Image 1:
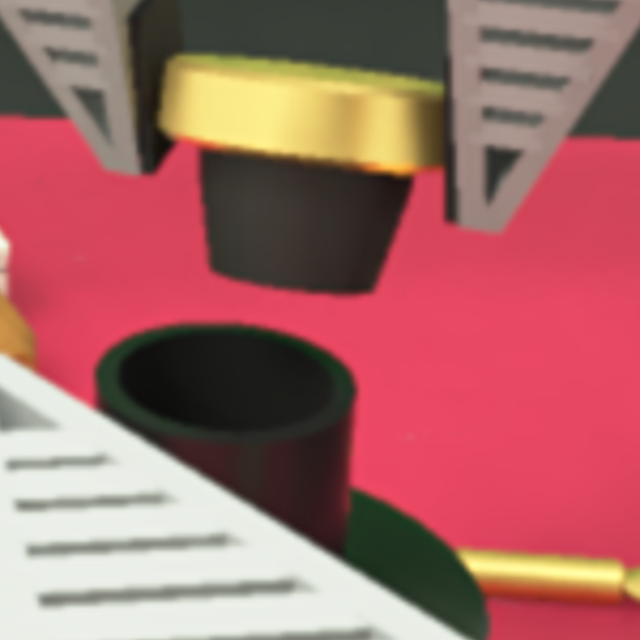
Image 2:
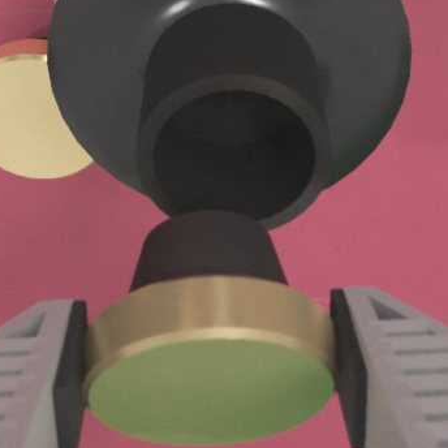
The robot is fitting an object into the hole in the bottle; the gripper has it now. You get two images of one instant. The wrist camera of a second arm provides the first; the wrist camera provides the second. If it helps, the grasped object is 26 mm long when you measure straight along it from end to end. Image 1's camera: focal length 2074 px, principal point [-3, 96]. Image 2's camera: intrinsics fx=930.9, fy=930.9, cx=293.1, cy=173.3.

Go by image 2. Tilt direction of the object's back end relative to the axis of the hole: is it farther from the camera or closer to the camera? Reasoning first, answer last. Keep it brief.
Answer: Leading end at [208, 248]
20 mm back along its center line: [211, 359]
If it were straight, that would be at [207, 336]
The difference has a component of 26.7 px farther from the camera
At about 4.81 px/mm, that's 26.7 / 4.81 = 5.6 mm
Its back end leans asin(5.6 / 20) = 16° that way, so its leading end points closer to the camera
Final answer: Farther
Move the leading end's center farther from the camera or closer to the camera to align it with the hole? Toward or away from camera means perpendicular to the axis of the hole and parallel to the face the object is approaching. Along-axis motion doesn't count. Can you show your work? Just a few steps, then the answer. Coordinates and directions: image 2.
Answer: Image 2: leading end at [208, 248], hole at [234, 160]
Image 1: leading end at [291, 278], hole at [225, 378]
Let g be the gap along the axis, d the offset away from image 2's camera, and s the offset to the right in image 2
s ≈ -4.5 mm
In image 2 it looks 14.2 mm out along the axis: 0.57 g + 0.82 d + 0.02 s = 14.2
In image 1 it looks 13.0 mm out along the axis: 0.89 g + 0.43 d + 0.15 s = 13.0
Solving: g = 10.5 mm, d = 10.2 mm
Final answer: Closer
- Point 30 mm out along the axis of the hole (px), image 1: [237, 153]
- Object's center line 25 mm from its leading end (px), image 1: [315, 81]
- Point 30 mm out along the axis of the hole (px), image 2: [238, 281]
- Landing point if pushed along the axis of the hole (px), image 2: [208, 209]
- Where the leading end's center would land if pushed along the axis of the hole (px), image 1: [286, 353]
